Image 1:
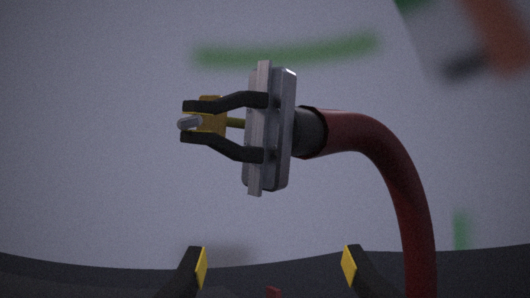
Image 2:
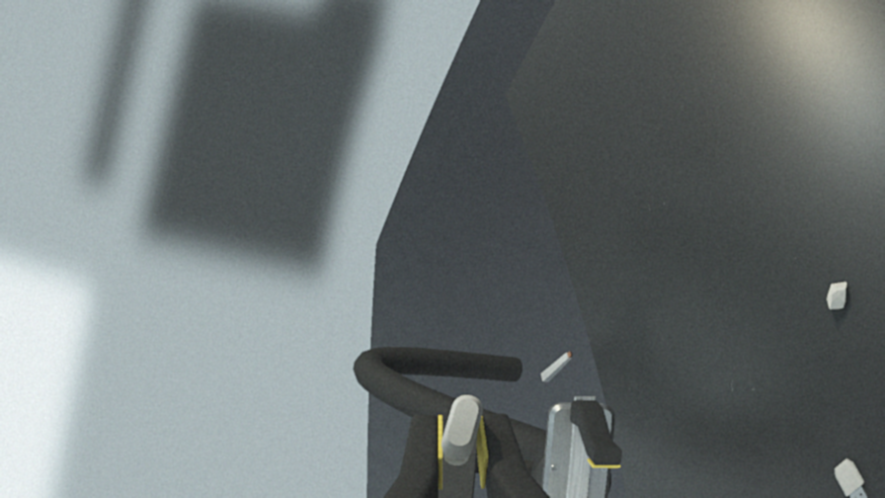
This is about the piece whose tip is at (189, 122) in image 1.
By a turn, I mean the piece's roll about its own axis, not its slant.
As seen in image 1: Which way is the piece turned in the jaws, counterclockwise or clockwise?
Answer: counterclockwise

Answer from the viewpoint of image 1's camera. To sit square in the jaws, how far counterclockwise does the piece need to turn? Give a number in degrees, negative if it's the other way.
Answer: -16.7

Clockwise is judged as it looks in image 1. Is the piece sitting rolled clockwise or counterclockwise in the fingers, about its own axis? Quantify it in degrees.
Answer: counterclockwise, 16.7°

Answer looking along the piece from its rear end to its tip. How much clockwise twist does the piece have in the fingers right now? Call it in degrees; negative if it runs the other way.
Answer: 16.7
